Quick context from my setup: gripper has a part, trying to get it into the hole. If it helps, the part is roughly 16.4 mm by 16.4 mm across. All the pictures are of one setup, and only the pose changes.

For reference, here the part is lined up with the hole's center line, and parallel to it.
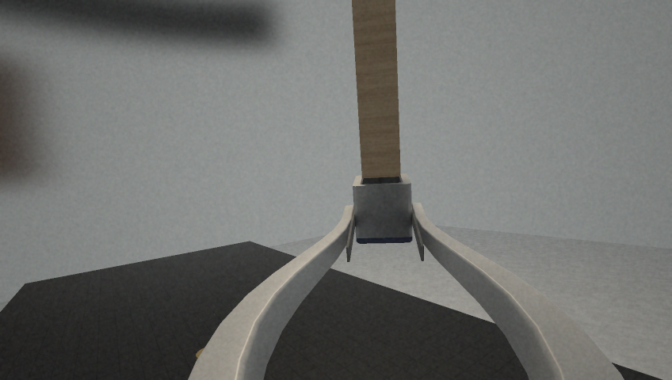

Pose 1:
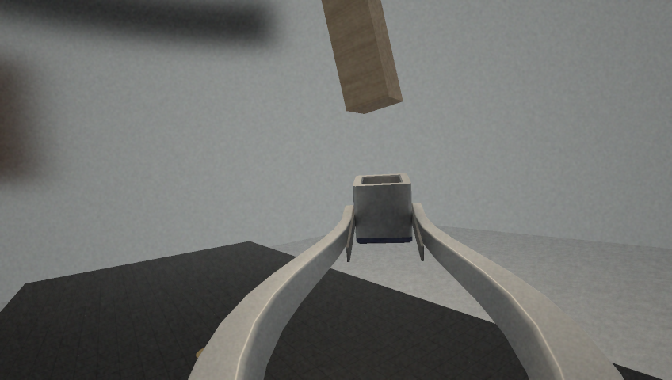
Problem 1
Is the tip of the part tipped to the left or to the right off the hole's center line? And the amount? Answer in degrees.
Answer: right, 10°
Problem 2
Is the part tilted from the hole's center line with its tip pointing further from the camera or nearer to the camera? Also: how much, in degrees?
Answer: nearer, 10°

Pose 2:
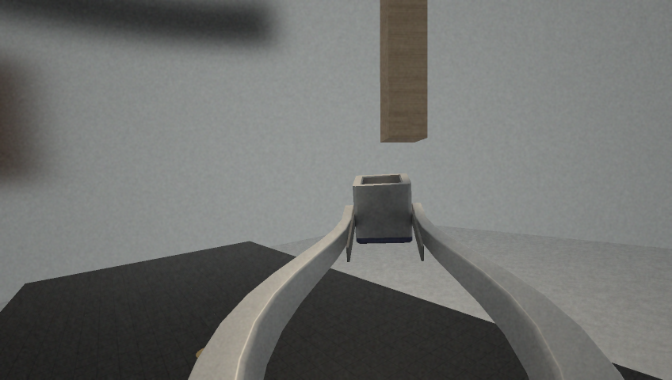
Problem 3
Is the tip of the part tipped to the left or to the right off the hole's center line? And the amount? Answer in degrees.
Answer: left, 2°
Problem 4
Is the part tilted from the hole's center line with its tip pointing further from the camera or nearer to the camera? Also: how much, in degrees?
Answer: nearer, 11°

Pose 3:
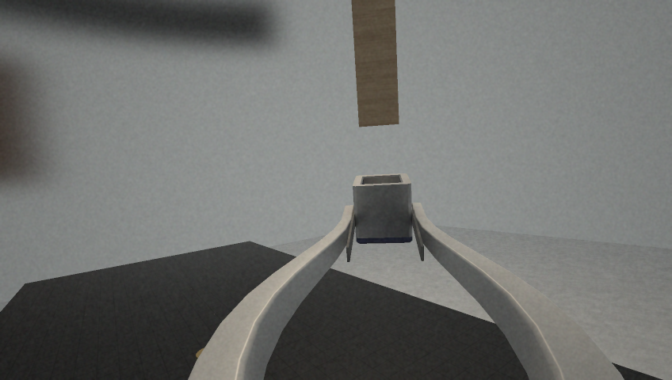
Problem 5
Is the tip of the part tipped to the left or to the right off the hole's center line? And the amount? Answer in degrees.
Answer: 0°
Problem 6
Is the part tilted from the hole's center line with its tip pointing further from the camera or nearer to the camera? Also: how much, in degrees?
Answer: 0°

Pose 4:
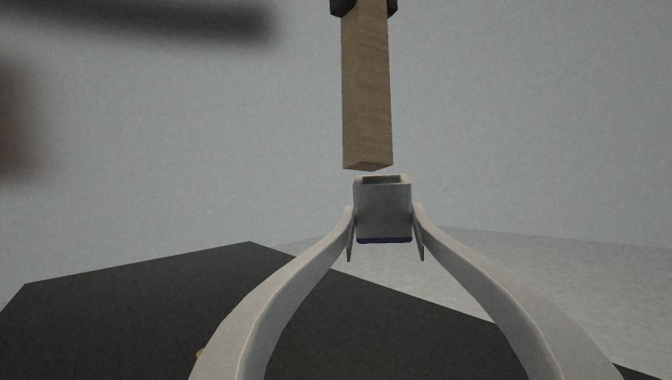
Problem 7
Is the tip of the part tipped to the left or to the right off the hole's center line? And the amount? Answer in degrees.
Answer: left, 1°
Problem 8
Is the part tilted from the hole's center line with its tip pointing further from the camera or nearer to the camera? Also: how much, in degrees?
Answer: nearer, 22°

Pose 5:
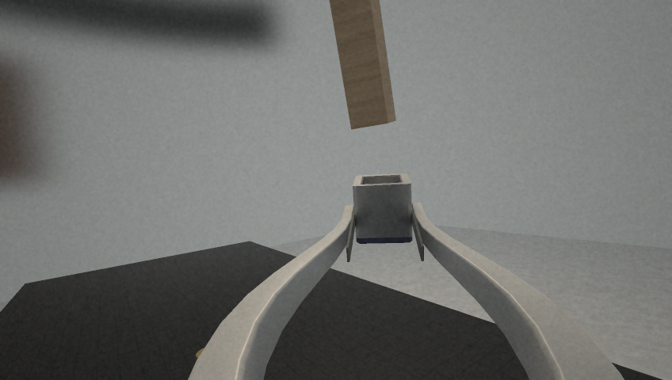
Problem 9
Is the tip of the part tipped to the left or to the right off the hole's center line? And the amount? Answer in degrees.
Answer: right, 6°

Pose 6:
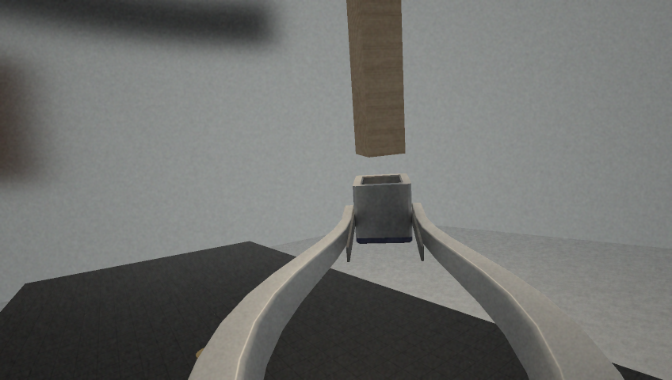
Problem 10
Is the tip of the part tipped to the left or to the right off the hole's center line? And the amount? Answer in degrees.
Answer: 0°
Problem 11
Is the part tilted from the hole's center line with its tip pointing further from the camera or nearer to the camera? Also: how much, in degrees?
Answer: 0°

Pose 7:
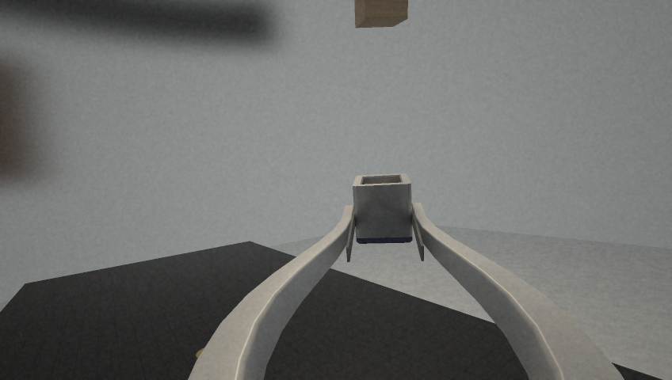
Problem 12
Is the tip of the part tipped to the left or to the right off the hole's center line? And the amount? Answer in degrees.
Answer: left, 2°
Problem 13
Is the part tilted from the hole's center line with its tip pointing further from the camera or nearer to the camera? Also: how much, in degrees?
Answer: further, 5°
